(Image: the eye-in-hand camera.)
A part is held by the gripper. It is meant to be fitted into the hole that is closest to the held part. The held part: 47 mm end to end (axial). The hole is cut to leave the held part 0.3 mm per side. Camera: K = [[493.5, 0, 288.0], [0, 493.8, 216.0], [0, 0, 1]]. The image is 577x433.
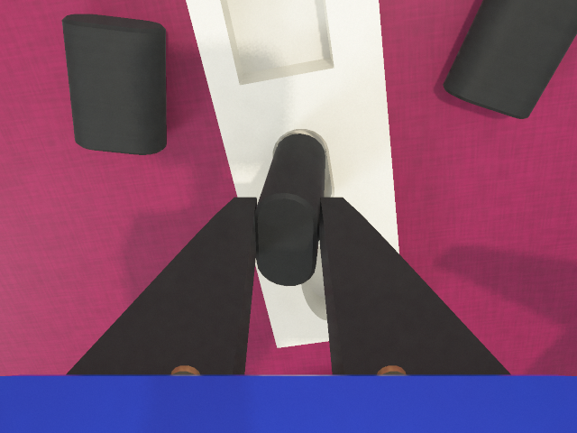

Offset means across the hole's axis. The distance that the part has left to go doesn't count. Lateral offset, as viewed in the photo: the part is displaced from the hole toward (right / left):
Left
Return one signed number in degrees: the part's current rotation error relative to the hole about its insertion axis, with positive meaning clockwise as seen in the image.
10
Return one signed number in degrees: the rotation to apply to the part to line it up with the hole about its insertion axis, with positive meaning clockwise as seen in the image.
-10
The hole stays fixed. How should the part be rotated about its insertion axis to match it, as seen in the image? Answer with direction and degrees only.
counterclockwise 10 degrees
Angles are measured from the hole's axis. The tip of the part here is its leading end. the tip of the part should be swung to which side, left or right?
left
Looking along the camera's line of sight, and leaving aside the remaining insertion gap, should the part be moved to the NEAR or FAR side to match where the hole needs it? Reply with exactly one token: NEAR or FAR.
FAR
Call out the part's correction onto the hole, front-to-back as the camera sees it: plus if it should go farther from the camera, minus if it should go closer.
+1.4 mm
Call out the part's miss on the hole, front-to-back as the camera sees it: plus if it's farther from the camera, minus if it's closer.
-1.4 mm
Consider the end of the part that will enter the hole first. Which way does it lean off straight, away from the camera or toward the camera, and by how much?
Toward the camera, 2°
